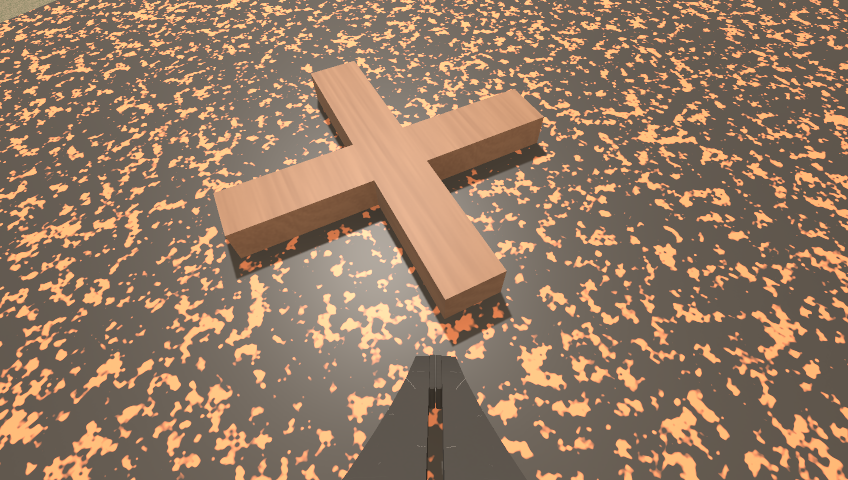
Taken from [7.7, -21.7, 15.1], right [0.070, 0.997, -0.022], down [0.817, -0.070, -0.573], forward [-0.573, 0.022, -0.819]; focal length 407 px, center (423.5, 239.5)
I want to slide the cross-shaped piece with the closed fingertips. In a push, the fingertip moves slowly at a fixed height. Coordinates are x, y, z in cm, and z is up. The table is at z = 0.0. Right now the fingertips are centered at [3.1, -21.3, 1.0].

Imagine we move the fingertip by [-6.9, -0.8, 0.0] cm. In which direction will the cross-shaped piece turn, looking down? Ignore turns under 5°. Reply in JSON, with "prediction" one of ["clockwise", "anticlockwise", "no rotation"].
{"prediction": "anticlockwise"}

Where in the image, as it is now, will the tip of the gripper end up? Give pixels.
[404, 211]

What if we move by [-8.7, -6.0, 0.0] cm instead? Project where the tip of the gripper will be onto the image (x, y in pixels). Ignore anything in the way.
[291, 189]
